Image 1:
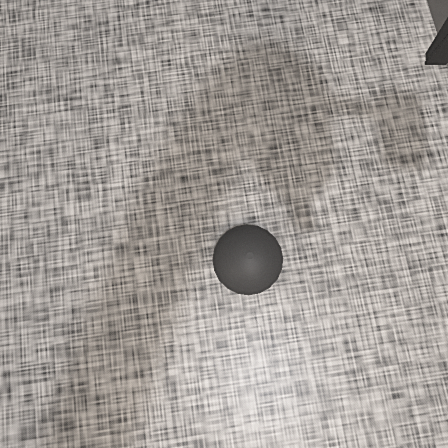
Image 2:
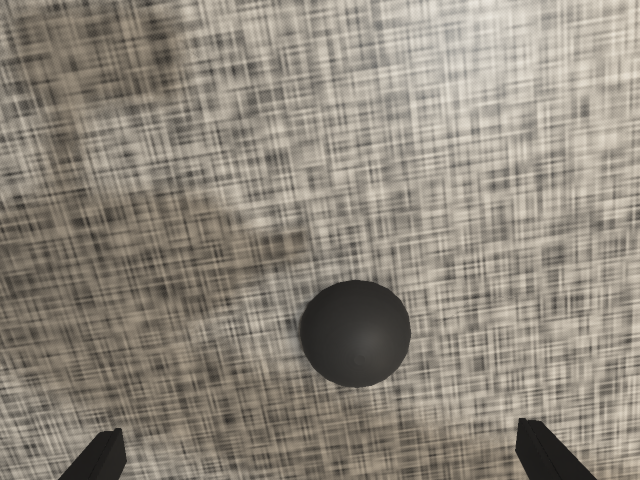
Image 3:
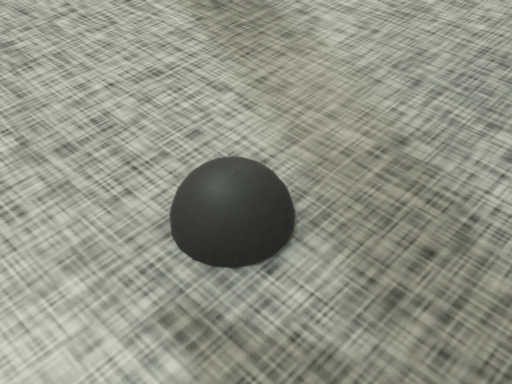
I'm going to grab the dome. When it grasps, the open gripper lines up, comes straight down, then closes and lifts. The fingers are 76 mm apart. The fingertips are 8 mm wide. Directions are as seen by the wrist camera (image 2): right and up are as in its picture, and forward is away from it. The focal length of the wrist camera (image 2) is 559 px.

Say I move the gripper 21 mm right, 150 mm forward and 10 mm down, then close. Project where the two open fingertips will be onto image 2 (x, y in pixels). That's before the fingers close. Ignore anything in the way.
[283, 346] and [448, 342]

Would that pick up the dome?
No.

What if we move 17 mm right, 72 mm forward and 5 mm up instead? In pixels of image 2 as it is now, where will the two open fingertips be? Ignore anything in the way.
[253, 346] and [489, 340]

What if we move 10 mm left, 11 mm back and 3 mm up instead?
[47, 450] and [483, 438]
